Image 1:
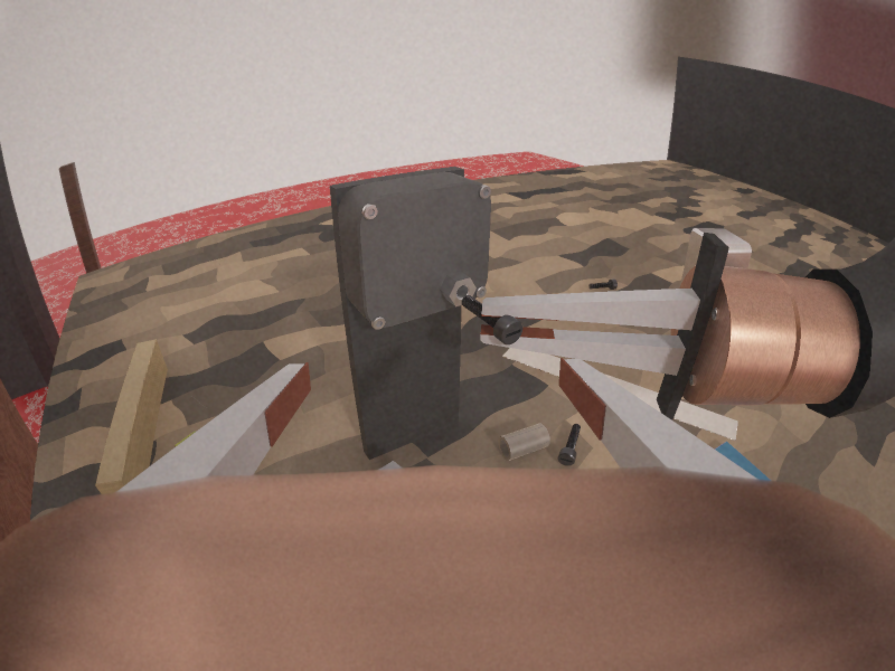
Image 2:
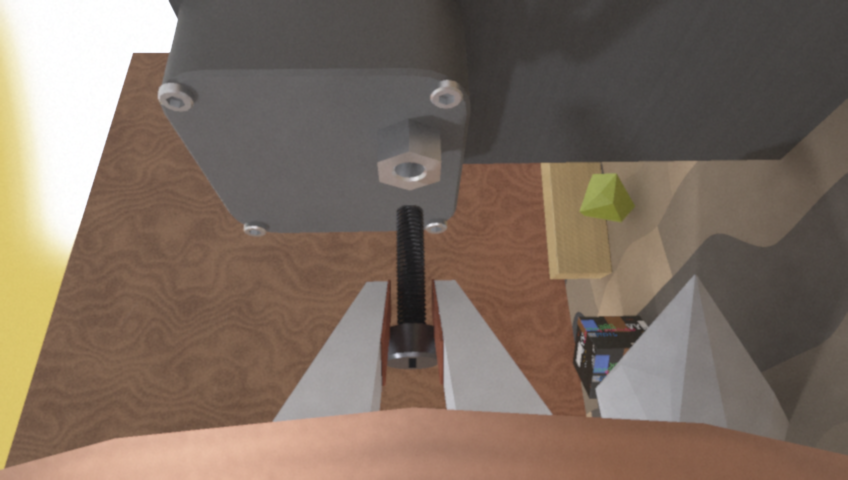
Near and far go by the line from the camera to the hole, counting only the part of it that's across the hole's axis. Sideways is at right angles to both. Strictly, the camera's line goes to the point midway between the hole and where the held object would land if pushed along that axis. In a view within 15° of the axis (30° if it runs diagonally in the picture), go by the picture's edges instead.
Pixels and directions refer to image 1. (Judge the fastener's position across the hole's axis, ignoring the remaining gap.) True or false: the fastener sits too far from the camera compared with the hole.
False
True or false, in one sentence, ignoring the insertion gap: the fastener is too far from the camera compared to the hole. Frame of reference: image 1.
False, it is not too far from the camera.
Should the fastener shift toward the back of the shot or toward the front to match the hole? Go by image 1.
Toward the back
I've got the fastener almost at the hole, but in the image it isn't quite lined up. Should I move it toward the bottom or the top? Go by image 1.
top
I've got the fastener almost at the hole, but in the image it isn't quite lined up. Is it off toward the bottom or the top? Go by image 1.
bottom
